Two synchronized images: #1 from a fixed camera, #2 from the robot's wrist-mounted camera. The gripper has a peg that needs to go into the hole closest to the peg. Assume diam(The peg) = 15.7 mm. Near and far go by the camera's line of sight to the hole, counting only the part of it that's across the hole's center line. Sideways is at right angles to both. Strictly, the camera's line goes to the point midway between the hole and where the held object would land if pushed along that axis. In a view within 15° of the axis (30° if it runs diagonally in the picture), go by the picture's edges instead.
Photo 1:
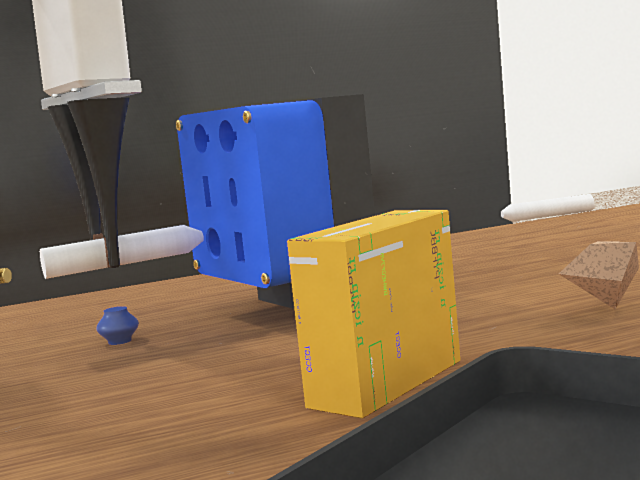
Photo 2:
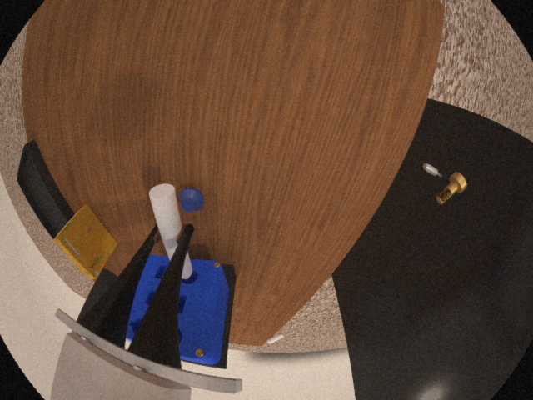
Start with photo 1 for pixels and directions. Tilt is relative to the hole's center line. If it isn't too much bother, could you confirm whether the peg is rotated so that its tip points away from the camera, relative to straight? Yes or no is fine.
No

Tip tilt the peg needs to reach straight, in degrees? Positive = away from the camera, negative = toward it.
+7°

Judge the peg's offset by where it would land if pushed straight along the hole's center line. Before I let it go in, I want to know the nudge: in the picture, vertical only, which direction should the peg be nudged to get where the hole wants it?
Down

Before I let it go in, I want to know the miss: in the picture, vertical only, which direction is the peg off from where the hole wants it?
Up
